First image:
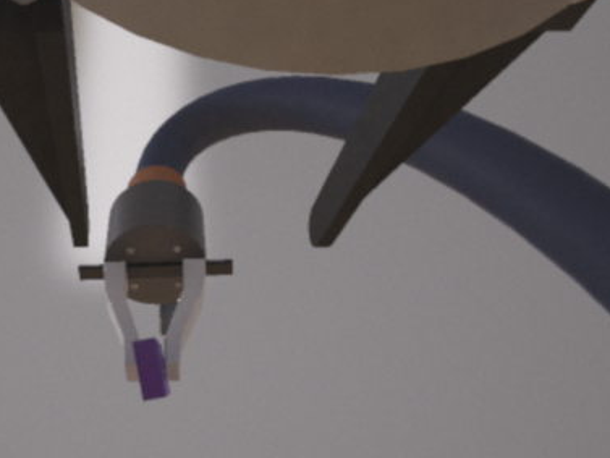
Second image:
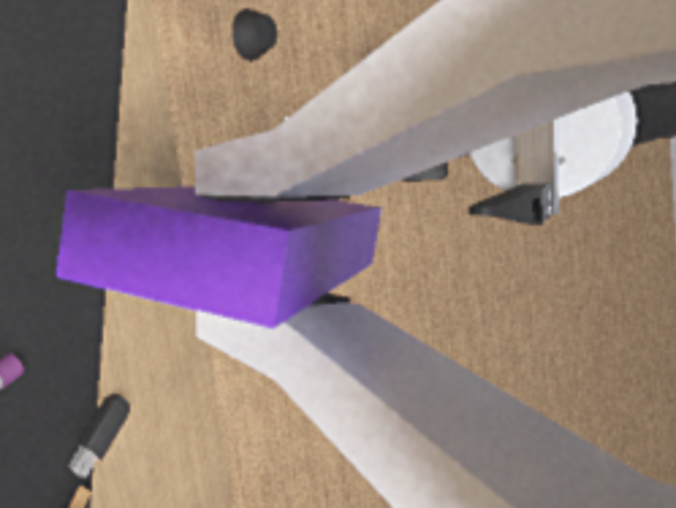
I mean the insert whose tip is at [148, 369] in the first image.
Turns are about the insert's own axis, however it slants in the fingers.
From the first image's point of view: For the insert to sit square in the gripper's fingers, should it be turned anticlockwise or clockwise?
clockwise
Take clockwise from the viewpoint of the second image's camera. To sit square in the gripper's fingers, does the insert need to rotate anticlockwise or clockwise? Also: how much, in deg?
9° anticlockwise
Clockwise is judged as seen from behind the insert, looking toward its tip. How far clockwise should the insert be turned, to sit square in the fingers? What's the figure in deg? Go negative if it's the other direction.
-9
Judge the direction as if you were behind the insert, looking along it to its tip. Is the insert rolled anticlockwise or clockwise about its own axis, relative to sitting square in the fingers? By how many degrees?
9° clockwise
